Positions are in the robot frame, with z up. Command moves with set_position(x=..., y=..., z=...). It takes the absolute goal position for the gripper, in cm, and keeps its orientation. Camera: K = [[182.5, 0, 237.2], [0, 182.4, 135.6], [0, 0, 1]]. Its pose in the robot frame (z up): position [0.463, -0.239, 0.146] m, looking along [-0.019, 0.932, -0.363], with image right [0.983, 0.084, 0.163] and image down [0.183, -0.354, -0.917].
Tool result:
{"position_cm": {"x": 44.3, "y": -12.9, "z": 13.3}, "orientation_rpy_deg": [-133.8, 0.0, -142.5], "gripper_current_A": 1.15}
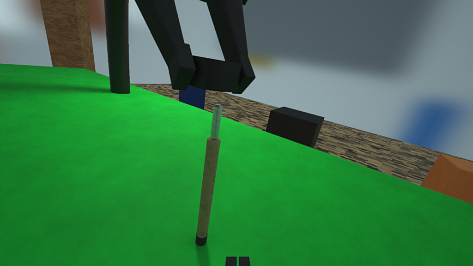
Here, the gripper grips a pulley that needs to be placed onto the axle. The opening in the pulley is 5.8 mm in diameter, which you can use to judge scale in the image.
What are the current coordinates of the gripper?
{"x": 44.3, "y": -12.9, "z": 13.3}
